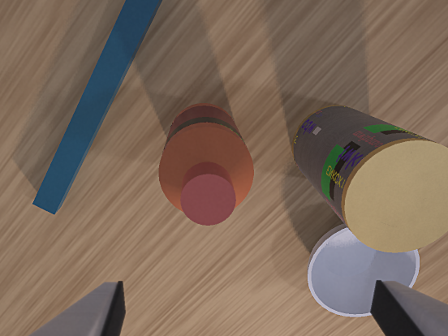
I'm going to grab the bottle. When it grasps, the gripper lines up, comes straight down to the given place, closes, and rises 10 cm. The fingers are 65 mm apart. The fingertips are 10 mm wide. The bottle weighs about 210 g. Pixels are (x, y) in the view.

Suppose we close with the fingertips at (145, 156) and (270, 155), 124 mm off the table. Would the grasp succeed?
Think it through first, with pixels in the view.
Way in: clear.
The fingers overlap it by 12 mm from their tips.
They only catch its edge, so the first finger pushes it aside.
Answer: No
